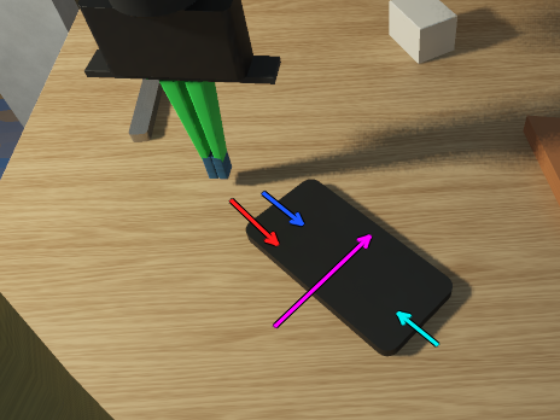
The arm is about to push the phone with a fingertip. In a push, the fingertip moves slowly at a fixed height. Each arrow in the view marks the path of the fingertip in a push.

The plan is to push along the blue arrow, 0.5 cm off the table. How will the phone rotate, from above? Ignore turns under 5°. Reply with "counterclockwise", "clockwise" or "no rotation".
no rotation
